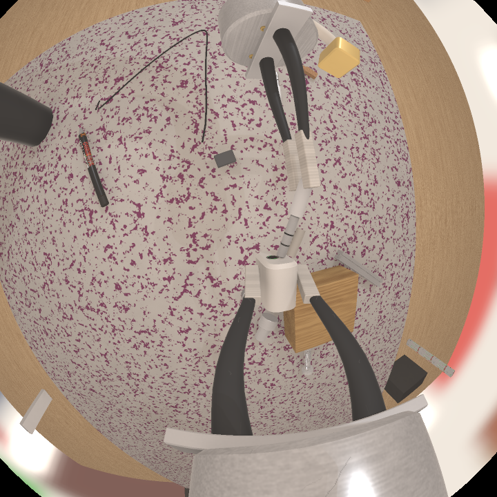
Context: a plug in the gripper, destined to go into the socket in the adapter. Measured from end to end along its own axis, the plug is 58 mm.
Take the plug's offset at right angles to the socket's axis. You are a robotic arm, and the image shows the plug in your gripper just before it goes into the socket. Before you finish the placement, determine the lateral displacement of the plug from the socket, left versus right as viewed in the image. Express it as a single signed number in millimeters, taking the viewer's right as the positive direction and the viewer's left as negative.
+5.5 mm
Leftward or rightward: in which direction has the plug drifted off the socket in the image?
Rightward
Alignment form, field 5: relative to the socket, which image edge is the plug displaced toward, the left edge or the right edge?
Right edge
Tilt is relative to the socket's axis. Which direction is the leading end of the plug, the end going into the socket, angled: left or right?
left
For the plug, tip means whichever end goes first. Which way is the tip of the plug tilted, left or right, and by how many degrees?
Left, 20 degrees
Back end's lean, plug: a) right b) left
a
